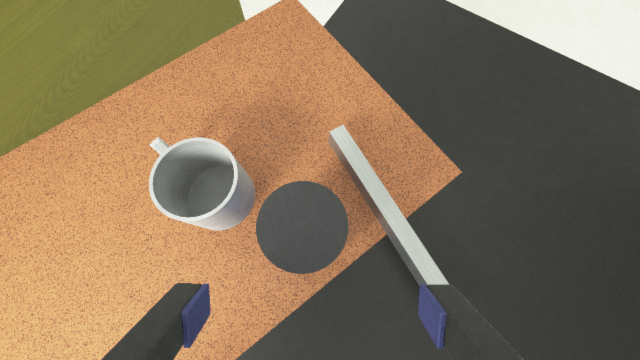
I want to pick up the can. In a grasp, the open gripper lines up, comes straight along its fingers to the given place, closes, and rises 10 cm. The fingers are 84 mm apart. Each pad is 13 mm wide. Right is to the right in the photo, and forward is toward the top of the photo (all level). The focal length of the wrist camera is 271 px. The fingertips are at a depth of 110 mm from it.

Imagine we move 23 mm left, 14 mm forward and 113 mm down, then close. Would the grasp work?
No

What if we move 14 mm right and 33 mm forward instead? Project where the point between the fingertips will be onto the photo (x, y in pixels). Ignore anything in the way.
(348, 217)

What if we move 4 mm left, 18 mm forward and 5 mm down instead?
(307, 253)

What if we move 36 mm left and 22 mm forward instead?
(230, 243)

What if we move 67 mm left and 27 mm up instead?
(94, 311)

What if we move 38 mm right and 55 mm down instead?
(378, 286)

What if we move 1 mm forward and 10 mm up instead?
(314, 298)

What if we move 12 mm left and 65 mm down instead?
(296, 285)

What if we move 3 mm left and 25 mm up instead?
(306, 309)
